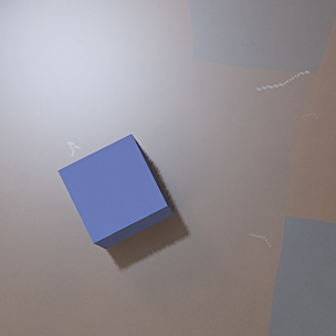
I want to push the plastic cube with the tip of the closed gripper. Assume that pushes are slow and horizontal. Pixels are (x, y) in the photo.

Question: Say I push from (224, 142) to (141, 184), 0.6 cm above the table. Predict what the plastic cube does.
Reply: It slides along with almost no turn.
